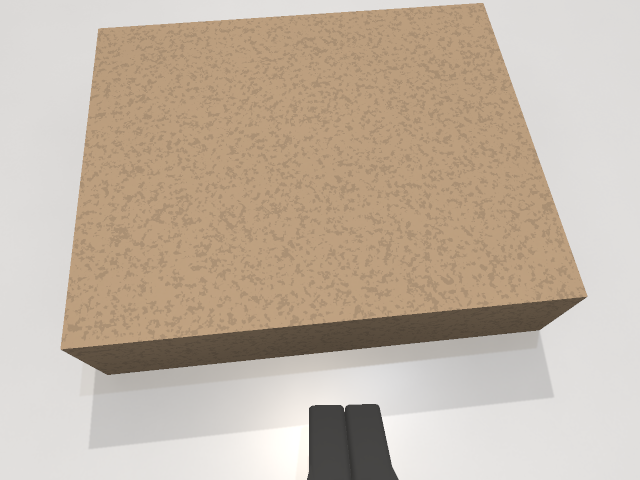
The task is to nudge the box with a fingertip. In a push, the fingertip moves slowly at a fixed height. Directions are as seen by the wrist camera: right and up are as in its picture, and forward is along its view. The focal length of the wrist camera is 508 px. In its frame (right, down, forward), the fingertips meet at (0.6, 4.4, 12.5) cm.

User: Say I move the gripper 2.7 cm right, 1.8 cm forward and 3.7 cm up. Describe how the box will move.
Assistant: It slides, and turns counterclockwise by about 15° (seen from above).

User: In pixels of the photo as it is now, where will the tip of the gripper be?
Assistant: (435, 267)

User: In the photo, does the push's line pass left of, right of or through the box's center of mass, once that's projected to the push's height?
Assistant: Right of it

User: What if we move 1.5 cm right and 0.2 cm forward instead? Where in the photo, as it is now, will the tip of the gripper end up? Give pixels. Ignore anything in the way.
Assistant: (405, 417)
